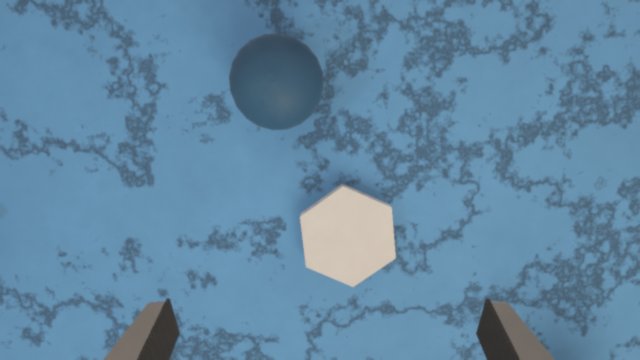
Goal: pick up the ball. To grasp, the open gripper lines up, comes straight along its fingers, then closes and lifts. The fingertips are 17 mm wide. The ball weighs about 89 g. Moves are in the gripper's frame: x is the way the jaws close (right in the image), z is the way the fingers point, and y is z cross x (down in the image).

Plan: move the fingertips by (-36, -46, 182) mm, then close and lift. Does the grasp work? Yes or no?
Yes

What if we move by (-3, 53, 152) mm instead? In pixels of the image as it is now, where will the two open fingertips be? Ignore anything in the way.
(255, 203) and (388, 202)

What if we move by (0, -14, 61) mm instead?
(215, 186) and (437, 185)

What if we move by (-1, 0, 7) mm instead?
(180, 298) and (469, 298)

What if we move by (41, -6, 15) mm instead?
(300, 270) and (585, 269)
